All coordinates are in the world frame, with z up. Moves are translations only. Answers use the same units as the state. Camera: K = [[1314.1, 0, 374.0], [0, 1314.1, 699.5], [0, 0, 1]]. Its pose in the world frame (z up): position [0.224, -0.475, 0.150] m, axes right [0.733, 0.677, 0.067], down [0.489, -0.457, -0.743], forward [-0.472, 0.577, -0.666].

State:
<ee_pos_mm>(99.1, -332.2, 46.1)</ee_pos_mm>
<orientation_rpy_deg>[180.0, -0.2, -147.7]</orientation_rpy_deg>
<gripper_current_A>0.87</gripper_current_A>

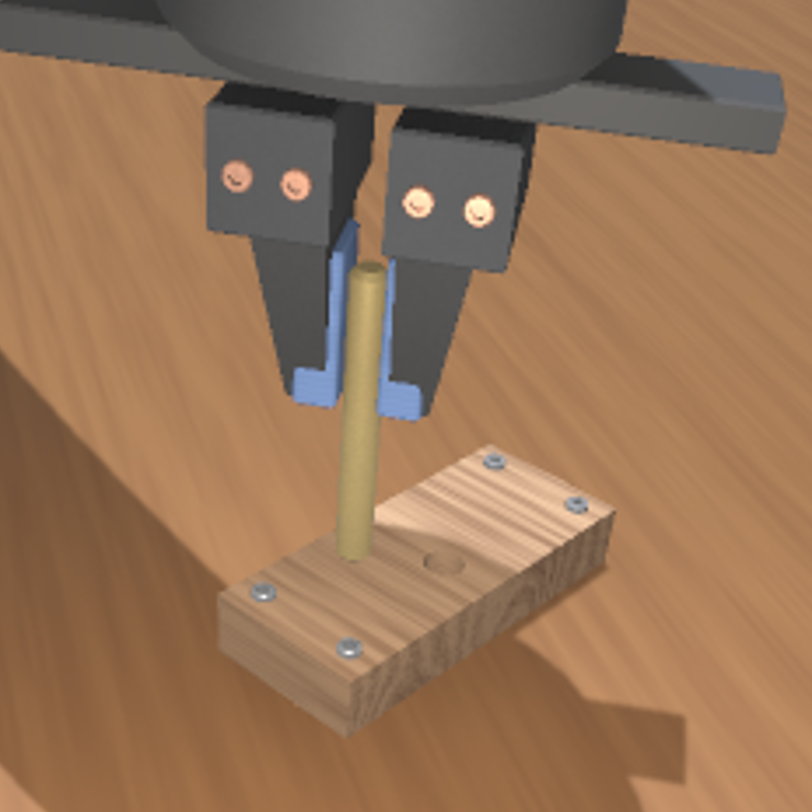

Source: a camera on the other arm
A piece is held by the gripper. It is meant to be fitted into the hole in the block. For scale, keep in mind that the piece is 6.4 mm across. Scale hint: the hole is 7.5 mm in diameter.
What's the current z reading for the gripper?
46.1

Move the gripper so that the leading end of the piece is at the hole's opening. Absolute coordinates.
(109.6, -319.5, 43.6)
